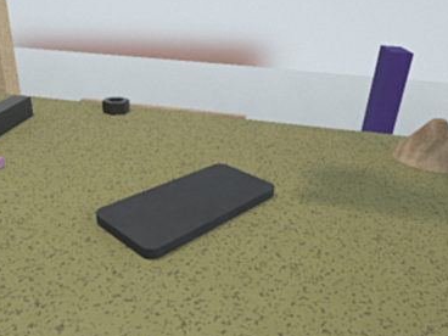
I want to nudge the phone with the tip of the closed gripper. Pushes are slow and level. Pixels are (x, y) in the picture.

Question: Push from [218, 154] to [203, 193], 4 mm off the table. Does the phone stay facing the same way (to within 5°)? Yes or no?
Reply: No
